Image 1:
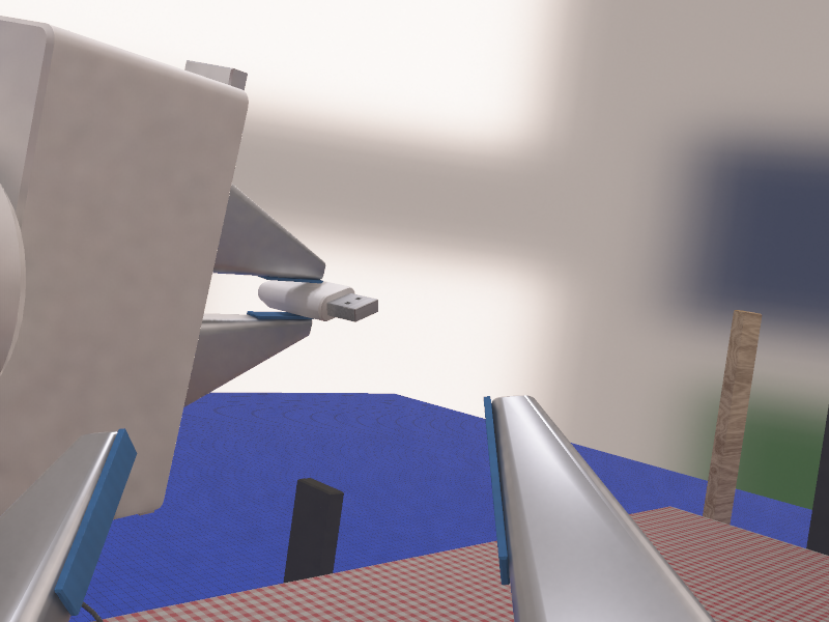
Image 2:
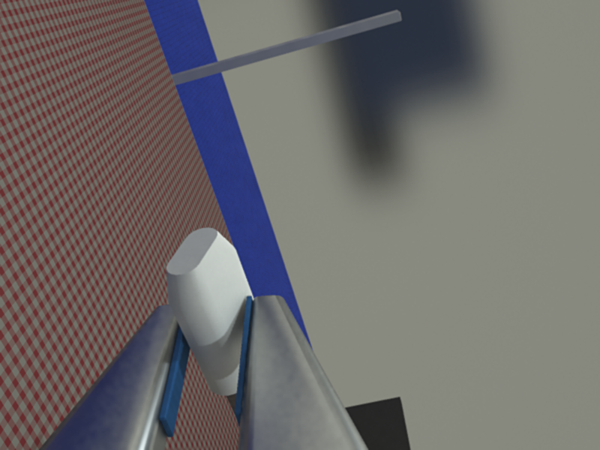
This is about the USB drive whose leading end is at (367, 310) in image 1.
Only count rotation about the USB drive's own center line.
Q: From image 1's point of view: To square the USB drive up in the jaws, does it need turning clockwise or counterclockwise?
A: Clockwise
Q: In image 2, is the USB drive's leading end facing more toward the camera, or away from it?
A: Away
